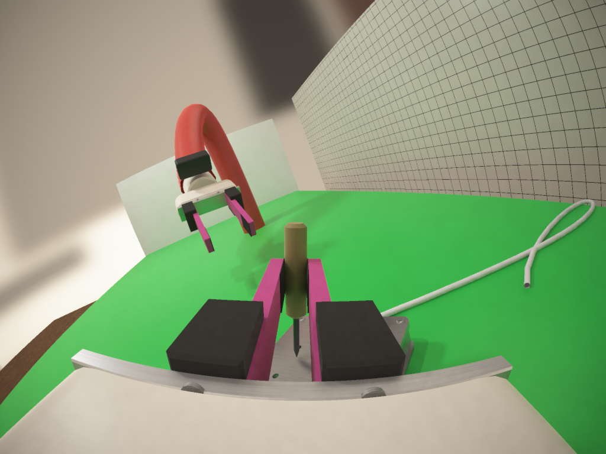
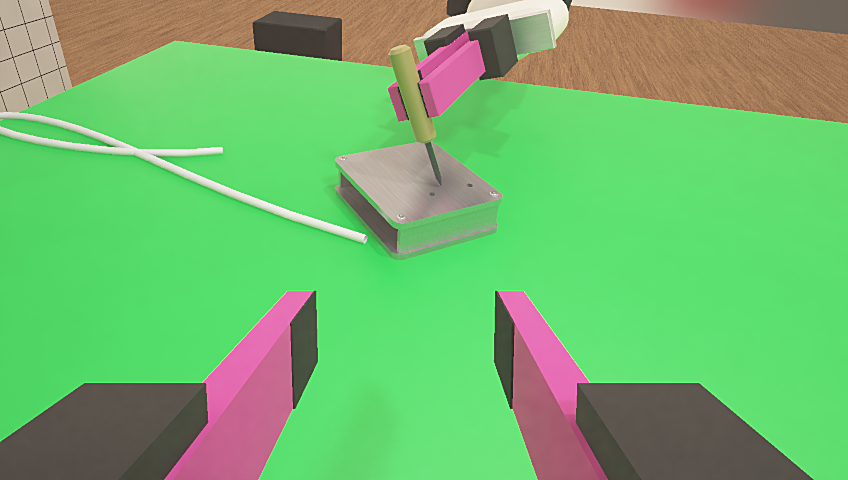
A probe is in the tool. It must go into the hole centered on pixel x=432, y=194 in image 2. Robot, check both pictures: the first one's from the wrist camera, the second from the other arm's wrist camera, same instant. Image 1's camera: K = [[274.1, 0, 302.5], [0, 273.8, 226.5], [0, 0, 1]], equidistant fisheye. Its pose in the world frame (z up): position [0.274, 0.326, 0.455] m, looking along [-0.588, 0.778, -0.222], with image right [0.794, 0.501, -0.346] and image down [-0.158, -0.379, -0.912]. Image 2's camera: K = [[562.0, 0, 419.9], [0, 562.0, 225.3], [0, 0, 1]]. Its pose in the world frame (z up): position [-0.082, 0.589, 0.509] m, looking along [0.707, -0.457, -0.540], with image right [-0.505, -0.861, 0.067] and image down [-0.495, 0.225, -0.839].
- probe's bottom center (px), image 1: (296, 356)
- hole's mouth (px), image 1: (298, 347)
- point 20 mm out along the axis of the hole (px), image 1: (287, 324)
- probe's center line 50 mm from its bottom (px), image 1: (295, 284)
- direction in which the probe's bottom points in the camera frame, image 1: [0.00, 0.99, 0.14]
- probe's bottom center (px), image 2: (441, 185)
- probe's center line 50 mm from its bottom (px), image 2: (417, 108)
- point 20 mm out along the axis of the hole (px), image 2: (434, 163)
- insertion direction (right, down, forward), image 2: [-0.07, 0.84, 0.54]
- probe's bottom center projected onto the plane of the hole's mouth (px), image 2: (440, 187)
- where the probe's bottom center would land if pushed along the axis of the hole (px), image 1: (297, 358)
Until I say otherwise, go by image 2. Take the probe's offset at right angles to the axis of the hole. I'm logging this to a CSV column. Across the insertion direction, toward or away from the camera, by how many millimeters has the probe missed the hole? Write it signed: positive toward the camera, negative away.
-9.8
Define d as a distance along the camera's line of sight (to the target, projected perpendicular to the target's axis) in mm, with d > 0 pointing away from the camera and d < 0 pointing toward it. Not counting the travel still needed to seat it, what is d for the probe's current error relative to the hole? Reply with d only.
9.8
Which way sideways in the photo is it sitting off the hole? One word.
right
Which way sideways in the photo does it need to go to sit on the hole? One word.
left
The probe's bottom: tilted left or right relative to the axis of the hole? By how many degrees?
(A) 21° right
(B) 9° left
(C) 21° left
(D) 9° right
A
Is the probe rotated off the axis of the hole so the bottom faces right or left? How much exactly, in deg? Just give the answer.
right, 21°
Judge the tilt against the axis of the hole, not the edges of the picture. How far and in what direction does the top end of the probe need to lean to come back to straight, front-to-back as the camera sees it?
3° toward the camera
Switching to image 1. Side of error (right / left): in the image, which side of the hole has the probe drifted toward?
Left
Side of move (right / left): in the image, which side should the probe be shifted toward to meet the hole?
Right
